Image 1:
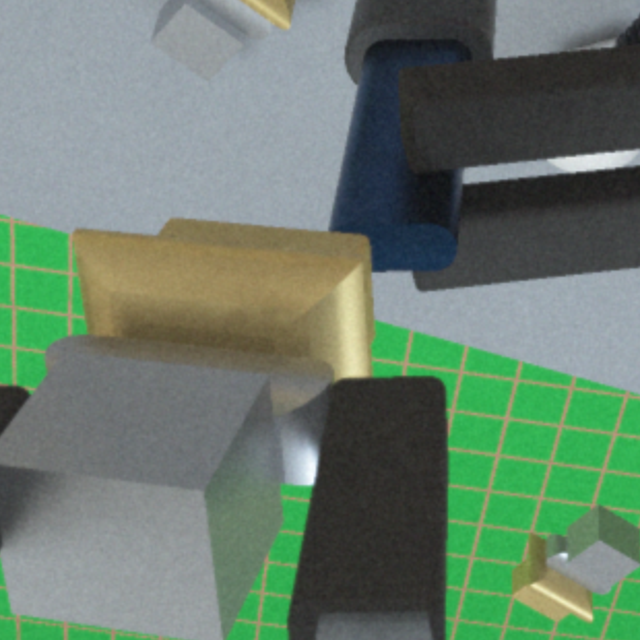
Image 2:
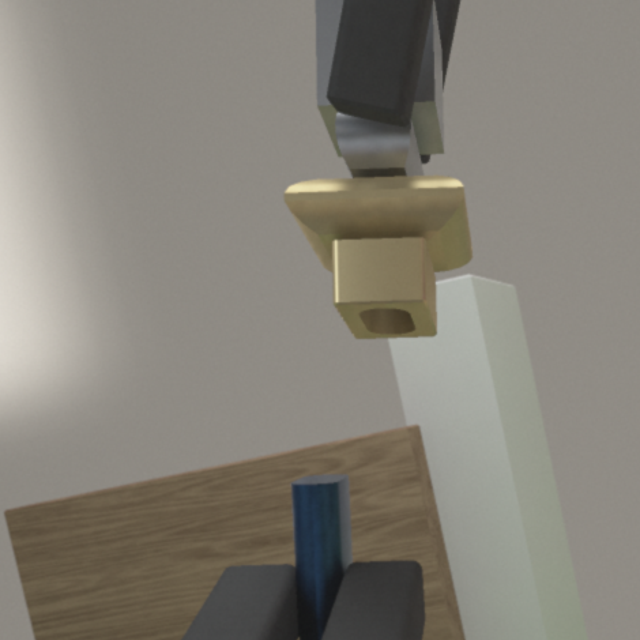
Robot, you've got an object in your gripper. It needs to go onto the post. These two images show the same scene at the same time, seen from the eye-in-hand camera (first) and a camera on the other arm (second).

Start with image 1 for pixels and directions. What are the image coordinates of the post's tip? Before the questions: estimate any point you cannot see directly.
(391, 248)
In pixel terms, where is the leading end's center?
(272, 278)
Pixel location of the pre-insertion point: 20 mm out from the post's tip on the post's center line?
(377, 343)
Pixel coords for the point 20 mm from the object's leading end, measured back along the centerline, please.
(206, 386)
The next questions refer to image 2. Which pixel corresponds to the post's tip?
(320, 479)
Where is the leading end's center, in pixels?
(388, 321)
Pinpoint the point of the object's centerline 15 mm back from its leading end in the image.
(386, 219)
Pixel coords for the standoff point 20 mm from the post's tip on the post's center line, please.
(313, 331)
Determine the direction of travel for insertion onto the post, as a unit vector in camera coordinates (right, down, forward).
[0.03, 1.00, 0.09]
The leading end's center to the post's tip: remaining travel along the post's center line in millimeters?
21.4 mm
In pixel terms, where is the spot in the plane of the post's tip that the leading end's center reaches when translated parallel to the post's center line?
(394, 471)
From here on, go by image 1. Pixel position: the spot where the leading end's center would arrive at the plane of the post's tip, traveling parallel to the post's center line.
(296, 179)
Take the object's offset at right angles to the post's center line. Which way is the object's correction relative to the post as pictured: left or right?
Right
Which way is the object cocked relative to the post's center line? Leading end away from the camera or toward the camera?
Toward
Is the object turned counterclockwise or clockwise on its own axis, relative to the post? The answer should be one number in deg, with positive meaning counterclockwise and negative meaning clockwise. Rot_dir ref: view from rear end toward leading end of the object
0
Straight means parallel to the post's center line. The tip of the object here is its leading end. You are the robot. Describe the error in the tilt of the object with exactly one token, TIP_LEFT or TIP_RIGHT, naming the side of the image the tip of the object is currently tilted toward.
TIP_RIGHT
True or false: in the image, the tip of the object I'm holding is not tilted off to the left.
True
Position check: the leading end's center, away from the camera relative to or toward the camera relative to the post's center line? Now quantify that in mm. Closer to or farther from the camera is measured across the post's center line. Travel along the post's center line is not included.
6.5 mm toward
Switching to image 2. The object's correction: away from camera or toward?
Toward the camera.
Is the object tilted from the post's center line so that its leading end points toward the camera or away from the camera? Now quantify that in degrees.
11° toward
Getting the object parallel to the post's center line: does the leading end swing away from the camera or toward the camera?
Away
